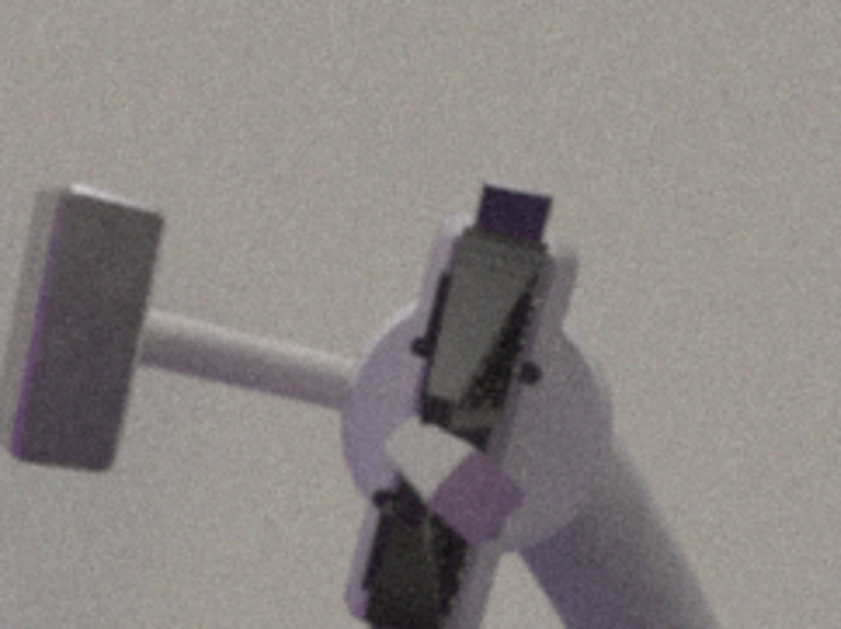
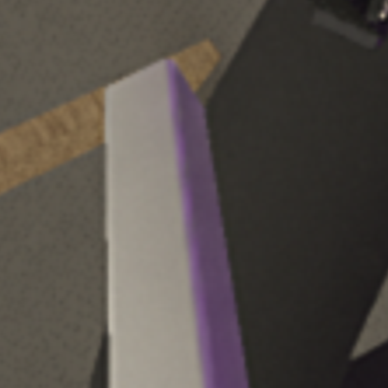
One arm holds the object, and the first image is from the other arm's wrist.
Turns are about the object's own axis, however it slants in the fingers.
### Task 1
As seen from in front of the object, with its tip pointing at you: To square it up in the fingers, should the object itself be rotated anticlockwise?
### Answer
yes

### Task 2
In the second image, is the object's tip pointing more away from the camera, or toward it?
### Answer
away

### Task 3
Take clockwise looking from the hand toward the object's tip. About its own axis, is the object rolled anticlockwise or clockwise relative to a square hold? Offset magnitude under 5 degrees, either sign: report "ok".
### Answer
anticlockwise

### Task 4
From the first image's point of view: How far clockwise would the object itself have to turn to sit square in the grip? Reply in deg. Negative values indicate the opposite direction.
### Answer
-28

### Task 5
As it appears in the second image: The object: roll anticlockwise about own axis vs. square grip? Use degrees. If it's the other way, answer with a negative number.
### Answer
28
